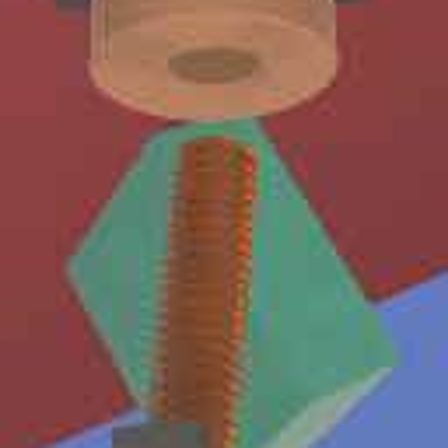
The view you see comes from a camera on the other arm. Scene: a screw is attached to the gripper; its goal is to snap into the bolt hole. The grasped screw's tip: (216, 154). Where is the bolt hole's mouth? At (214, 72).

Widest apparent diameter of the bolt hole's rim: 93 px
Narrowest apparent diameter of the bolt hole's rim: 40 px
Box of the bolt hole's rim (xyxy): [167, 52, 260, 92]
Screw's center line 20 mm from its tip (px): (197, 361)
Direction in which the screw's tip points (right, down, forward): [0.06, -0.83, 0.55]
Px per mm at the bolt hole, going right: 10.4
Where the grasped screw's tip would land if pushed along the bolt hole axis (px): (214, 71)
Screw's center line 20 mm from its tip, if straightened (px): (222, 366)
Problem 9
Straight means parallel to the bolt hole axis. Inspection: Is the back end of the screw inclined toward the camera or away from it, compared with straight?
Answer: The back end is inclined 4° toward the camera.
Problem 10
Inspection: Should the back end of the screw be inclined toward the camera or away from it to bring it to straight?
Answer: The back end should be inclined 4° away from the camera.
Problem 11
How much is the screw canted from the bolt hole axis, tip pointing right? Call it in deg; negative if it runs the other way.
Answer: 6
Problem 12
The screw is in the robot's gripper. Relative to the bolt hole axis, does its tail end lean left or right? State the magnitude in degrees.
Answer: Left, 6°
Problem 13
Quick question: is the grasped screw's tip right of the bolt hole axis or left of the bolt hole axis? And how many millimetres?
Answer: 0 mm
